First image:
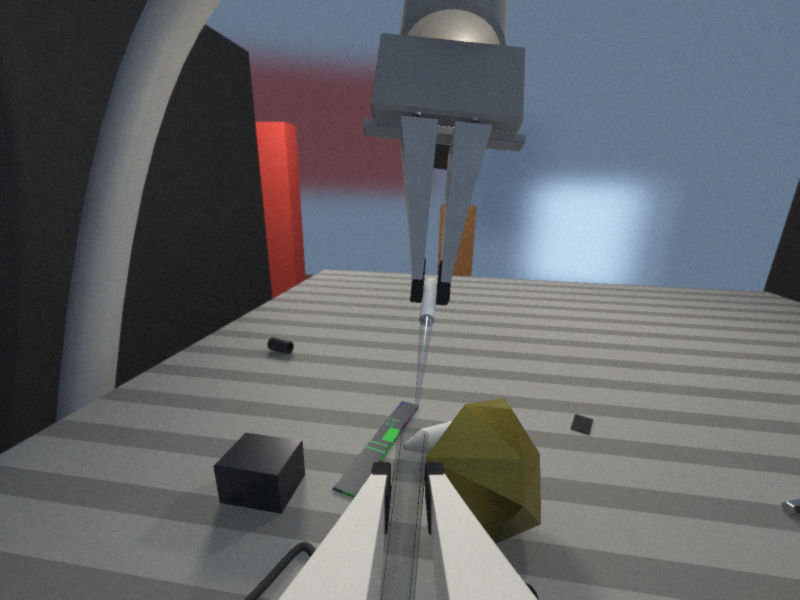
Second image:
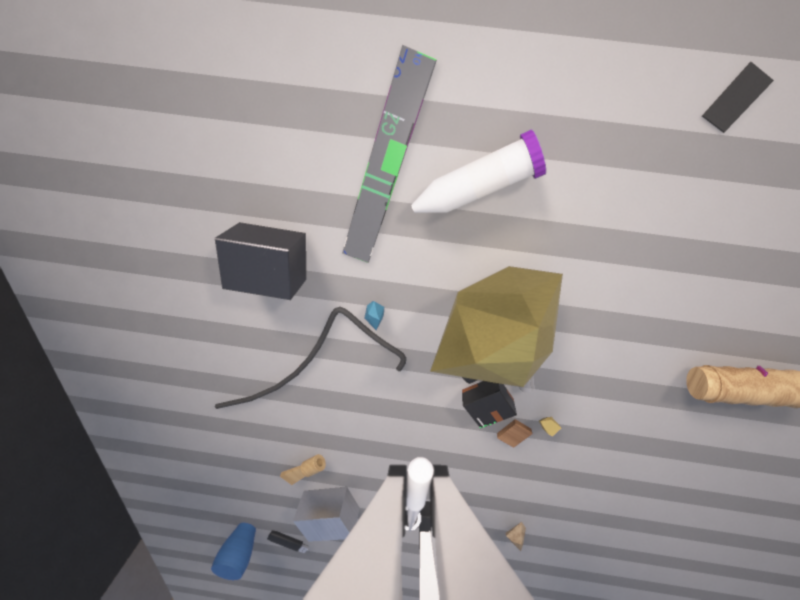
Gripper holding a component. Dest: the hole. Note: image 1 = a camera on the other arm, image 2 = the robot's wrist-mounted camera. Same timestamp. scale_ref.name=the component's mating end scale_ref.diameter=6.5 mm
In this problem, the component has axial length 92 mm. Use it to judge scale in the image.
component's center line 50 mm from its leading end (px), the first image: [425, 326]

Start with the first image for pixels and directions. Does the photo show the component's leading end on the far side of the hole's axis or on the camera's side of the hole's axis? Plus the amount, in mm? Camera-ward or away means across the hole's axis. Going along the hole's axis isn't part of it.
camera's side, 4.2 mm
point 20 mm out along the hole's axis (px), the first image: [419, 381]
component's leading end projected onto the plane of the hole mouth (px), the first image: [414, 429]
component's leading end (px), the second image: [409, 530]

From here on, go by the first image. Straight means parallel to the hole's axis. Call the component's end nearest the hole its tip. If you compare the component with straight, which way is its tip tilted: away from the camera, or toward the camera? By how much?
Toward the camera, 21 degrees

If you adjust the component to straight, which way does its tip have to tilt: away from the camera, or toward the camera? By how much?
Away from the camera, 21 degrees
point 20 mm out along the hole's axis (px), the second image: [410, 525]
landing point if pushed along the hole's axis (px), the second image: [409, 527]
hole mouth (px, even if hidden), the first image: [413, 432]
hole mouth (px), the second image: [409, 517]
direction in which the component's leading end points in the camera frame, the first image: [-0.11, 0.57, -0.82]
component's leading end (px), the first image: [416, 409]
